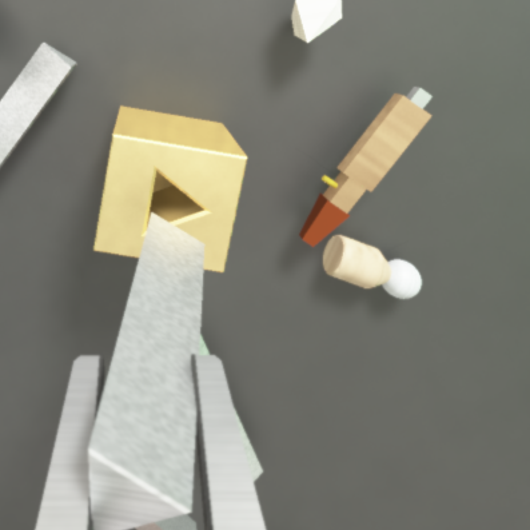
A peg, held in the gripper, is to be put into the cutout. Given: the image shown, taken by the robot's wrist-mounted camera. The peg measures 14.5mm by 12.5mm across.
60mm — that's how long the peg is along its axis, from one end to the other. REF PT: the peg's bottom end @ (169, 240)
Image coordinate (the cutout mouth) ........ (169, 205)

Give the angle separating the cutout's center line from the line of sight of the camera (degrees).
21 degrees

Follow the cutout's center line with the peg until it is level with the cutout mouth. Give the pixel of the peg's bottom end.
(166, 219)

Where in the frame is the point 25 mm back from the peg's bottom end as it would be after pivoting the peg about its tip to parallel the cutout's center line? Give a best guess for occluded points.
(176, 299)

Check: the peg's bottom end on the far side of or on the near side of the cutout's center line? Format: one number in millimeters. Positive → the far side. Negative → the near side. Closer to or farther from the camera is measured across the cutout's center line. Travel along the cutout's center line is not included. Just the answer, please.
+4

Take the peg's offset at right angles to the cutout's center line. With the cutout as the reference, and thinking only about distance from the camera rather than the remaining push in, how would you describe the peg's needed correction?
Closer to the camera

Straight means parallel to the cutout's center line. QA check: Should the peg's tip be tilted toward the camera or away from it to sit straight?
The tip should be tilted 5° away from the camera.

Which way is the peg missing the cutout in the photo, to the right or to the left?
It's missing it to the left.

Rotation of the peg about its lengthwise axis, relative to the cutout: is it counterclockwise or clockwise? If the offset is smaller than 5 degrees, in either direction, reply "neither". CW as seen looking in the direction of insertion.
Counterclockwise

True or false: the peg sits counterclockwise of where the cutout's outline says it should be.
True.

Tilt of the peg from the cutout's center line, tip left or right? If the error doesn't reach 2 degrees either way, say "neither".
Right

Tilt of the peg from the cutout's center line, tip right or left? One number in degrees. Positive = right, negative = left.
+9

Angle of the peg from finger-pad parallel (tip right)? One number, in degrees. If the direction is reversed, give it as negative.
+9
